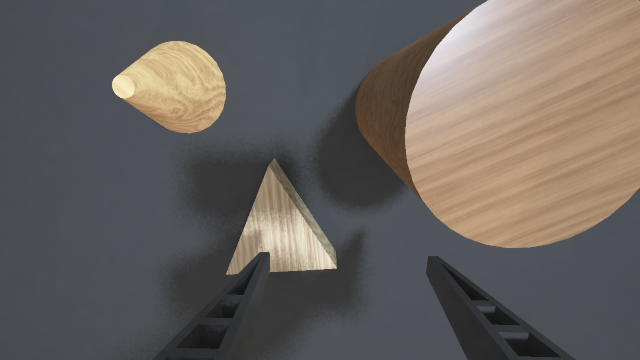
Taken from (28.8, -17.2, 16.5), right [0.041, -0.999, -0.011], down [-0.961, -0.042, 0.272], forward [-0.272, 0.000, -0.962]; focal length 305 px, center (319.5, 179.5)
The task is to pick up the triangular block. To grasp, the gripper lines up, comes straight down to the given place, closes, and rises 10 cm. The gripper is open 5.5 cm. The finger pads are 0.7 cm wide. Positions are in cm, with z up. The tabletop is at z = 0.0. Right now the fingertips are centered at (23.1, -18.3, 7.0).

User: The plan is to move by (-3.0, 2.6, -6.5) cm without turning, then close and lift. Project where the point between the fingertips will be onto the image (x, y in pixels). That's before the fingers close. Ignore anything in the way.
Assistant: (290, 246)

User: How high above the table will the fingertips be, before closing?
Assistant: 0.5 cm

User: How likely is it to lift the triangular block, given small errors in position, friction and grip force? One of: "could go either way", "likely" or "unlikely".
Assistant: unlikely

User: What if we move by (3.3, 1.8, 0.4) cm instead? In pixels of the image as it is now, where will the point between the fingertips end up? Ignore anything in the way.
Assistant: (298, 173)

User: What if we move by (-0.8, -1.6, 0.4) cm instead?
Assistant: (394, 292)

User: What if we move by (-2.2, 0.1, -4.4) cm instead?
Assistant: (336, 254)

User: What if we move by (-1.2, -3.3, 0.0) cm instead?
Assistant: (437, 296)
